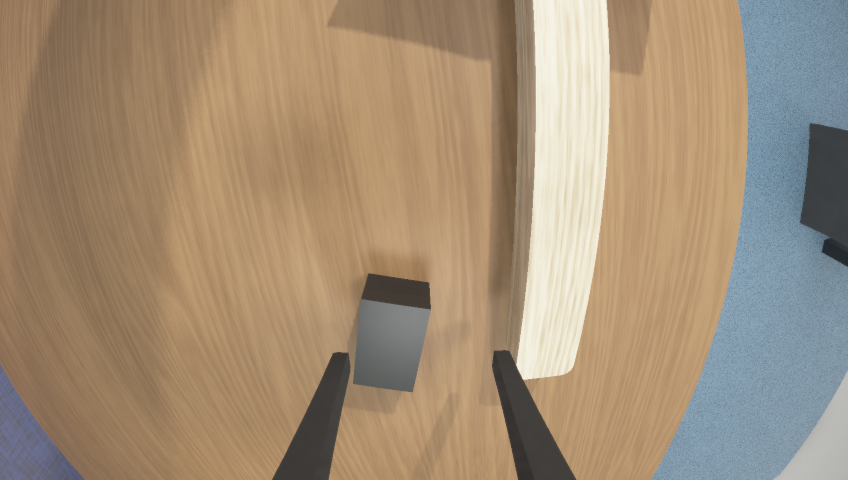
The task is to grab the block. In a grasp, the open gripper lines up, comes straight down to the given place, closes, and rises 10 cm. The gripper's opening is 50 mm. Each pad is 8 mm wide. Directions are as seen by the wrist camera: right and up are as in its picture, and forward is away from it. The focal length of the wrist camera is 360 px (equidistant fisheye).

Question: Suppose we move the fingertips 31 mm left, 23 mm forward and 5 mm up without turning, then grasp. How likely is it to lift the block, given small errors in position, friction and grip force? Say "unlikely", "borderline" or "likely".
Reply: unlikely

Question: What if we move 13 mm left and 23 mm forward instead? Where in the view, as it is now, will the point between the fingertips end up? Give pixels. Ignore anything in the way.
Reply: [390, 342]

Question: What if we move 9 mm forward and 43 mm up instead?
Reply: [421, 235]

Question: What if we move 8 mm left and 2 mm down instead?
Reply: [399, 366]
